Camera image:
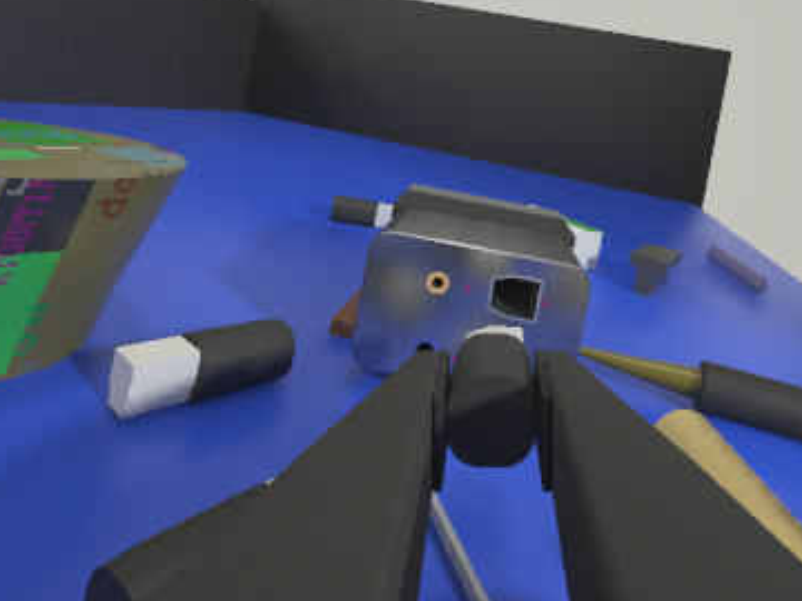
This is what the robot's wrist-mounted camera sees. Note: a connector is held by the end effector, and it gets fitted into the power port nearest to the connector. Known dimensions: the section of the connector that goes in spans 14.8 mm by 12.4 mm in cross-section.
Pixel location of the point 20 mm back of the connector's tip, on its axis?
(493, 373)
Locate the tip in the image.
(494, 350)
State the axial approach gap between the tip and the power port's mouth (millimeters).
37.4
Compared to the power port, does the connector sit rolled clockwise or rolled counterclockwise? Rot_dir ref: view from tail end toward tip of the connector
counterclockwise
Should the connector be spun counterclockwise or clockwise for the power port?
Clockwise
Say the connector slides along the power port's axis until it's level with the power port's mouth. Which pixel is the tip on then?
(492, 304)
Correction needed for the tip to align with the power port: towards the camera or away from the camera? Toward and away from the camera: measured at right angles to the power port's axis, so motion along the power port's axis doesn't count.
towards
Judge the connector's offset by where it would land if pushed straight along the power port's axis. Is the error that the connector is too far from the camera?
Yes
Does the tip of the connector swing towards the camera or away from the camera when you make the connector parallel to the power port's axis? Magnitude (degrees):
7 degrees towards
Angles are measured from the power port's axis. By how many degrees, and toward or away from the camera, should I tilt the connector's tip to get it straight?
7 degrees, toward the camera.
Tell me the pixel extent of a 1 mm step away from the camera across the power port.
3.0
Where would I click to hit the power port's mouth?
(514, 297)
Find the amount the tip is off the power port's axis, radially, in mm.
7.6
